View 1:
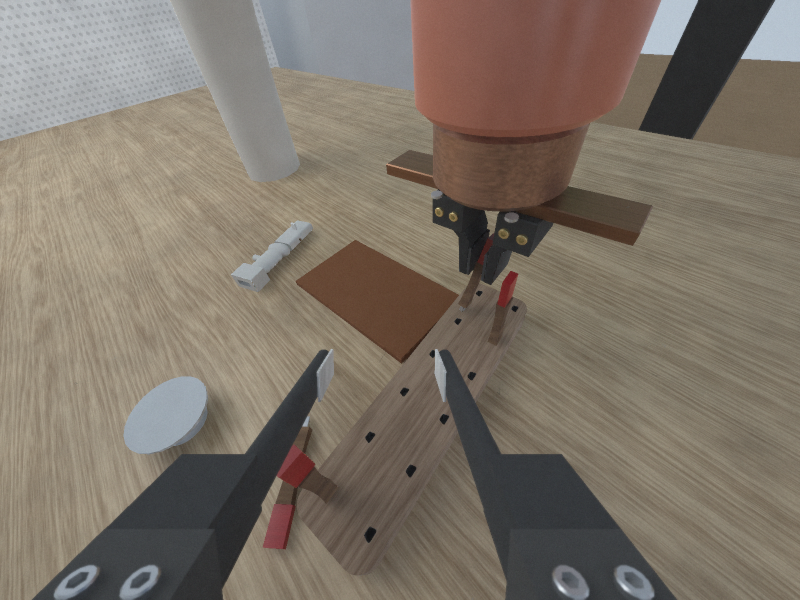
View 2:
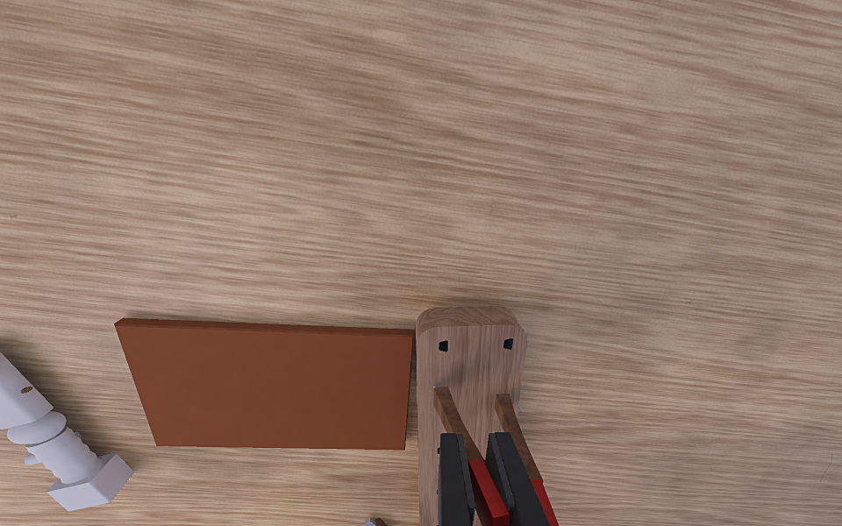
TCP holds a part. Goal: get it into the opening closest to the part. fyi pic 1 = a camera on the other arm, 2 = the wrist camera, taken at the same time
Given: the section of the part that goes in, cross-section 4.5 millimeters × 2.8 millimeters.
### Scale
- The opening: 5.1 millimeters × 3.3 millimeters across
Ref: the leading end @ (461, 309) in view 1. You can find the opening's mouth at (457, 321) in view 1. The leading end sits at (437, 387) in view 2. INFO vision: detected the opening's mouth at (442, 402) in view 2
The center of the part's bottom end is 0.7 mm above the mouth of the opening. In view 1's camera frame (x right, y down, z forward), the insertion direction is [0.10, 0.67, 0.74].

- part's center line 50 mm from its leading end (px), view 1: (490, 247)
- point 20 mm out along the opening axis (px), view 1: (459, 300)
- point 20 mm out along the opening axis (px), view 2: (448, 447)
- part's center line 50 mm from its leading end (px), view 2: (487, 504)
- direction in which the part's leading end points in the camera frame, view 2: [-0.20, -0.20, 0.96]
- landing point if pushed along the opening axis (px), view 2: (436, 385)
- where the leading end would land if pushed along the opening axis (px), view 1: (461, 310)

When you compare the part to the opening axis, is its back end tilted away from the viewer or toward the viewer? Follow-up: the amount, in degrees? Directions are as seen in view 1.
away, 5 degrees

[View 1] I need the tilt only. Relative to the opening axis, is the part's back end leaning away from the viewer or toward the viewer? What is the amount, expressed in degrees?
away, 5 degrees

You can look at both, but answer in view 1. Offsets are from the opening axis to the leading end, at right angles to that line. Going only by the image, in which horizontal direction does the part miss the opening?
Rightward

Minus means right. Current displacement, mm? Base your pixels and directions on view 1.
-1.9 mm

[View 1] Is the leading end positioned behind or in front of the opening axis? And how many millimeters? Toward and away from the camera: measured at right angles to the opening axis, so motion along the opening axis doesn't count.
behind, 9.4 mm

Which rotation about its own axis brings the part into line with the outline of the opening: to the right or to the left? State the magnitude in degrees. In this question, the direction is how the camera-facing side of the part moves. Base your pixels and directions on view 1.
Hard to tell from this view: somewhere between 9 degrees left and 19 degrees right. I'd look again from closer, or from another side.

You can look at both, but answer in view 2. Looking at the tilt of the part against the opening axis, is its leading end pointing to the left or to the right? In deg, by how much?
left, 11 degrees

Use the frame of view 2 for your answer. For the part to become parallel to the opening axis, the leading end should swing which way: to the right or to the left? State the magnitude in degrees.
right, 11 degrees
